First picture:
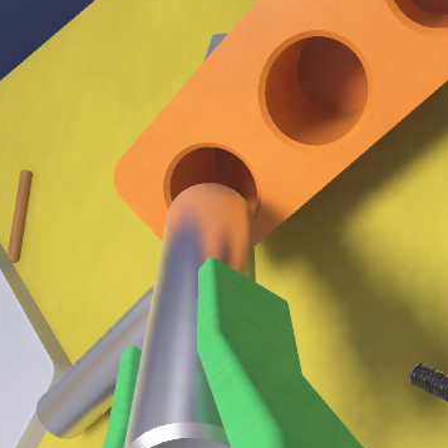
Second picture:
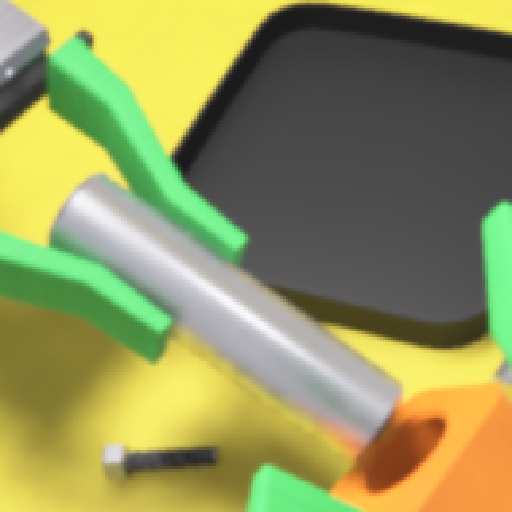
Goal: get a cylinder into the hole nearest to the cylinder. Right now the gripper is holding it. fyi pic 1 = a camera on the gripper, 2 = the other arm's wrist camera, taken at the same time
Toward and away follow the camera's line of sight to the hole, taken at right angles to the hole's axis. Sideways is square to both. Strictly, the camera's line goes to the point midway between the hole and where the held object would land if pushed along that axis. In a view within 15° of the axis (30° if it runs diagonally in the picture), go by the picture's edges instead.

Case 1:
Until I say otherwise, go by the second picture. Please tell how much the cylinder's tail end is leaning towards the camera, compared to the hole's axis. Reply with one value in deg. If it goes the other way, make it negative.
-13
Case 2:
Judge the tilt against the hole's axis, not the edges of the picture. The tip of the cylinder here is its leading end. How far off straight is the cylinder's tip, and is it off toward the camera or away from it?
13°, toward the camera
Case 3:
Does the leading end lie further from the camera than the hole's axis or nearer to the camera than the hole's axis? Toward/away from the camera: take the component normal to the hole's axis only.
Further
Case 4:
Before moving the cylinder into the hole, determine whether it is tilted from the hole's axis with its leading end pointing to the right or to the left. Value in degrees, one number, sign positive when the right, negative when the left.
12
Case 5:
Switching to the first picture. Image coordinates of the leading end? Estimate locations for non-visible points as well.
(210, 220)
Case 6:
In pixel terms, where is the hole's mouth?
(211, 194)
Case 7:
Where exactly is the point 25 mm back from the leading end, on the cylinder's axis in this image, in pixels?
(207, 258)
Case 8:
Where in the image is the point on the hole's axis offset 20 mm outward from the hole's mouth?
(191, 213)
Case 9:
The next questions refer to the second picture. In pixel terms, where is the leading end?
(380, 425)
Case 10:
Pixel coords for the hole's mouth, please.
(401, 451)
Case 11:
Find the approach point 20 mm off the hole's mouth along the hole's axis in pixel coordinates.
(357, 404)
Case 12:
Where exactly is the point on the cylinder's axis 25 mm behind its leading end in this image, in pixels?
(311, 377)
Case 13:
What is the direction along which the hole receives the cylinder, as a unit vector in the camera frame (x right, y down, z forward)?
[0.62, 0.69, 0.38]
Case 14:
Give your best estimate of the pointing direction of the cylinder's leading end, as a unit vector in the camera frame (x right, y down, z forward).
[0.80, 0.57, 0.18]
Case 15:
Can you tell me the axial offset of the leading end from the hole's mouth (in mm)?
8.0 mm
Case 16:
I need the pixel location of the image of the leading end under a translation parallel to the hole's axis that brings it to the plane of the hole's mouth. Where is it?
(397, 443)
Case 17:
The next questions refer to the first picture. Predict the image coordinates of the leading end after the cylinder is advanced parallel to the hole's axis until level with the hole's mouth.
(217, 213)
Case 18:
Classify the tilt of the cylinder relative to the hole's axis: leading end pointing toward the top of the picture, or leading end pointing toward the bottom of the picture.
Up
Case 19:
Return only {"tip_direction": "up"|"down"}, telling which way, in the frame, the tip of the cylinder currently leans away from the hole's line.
{"tip_direction": "up"}
